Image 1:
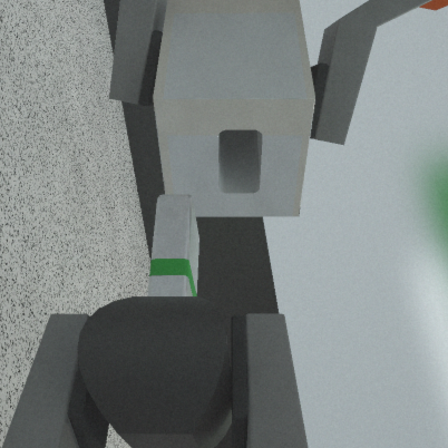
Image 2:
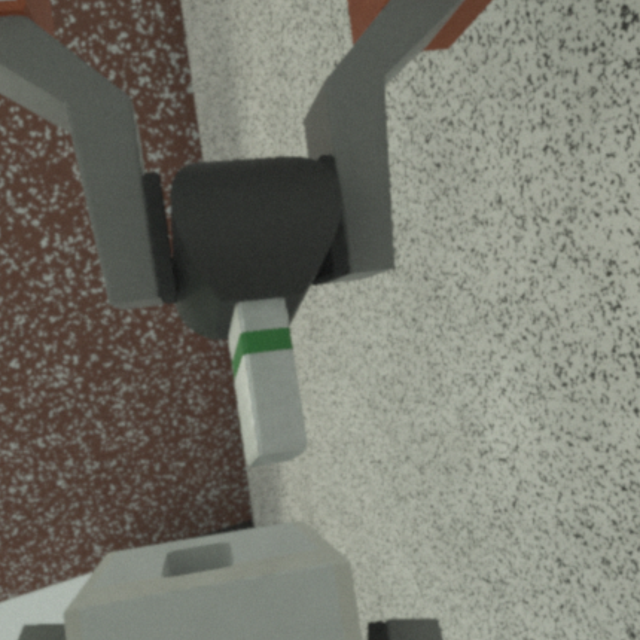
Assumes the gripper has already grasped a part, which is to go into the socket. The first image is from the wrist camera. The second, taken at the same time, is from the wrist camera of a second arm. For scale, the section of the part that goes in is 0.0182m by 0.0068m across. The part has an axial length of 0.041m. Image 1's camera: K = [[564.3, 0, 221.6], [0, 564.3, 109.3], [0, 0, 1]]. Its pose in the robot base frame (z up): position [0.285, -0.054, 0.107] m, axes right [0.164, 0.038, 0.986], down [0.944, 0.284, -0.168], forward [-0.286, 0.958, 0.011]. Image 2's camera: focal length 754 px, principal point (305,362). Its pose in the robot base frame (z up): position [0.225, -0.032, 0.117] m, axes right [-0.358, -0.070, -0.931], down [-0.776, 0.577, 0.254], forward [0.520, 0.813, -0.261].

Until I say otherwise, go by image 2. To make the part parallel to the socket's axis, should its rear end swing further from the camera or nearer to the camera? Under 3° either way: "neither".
Nearer
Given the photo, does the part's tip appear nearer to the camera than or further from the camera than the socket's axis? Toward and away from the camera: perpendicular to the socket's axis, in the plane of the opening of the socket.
Further
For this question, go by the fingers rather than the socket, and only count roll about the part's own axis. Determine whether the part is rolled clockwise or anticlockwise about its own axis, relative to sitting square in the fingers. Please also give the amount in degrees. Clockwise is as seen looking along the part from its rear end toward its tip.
Anticlockwise, 2°
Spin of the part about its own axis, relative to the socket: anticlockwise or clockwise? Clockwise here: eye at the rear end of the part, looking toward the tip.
Anticlockwise
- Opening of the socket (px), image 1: (239,163)
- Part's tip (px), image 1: (179,216)
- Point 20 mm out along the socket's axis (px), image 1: (241,244)
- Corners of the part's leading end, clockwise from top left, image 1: (158,194), (191,194), (198,236), (168,236)
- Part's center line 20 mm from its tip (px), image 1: (172,315)
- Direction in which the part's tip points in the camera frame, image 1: [0.02, -0.77, 0.63]
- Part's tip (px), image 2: (275,458)
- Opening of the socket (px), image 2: (198,557)
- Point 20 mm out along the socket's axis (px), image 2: (178,407)
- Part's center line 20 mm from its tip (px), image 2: (255,321)
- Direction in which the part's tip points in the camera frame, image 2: [0.16, 0.97, -0.20]
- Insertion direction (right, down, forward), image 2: [0.14, 0.99, -0.07]
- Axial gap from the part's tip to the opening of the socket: 11.1 mm
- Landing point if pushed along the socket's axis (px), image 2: (287,538)
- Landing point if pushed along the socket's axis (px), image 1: (183,174)
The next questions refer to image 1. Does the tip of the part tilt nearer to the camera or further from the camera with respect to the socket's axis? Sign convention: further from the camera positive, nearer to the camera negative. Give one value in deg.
-7
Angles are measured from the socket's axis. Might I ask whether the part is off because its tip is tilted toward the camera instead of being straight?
Yes
